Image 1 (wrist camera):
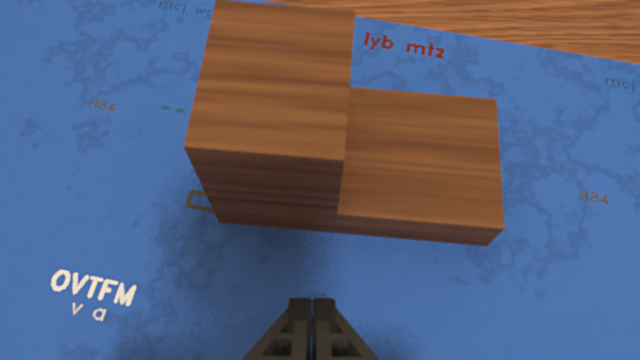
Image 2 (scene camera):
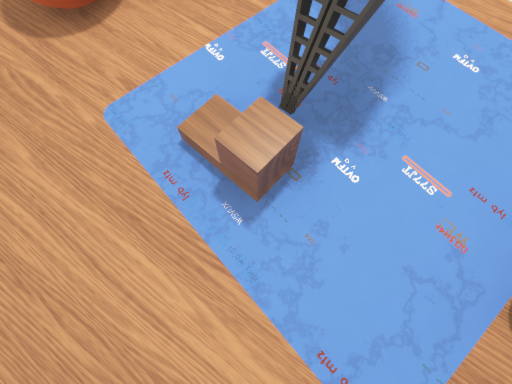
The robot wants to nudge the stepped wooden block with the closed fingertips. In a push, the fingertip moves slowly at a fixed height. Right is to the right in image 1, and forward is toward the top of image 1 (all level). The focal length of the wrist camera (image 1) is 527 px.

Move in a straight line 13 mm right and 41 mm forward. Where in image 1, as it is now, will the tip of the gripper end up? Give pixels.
(353, 180)

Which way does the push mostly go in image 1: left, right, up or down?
up

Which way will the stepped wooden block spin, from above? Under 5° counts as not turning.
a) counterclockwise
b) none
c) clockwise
a
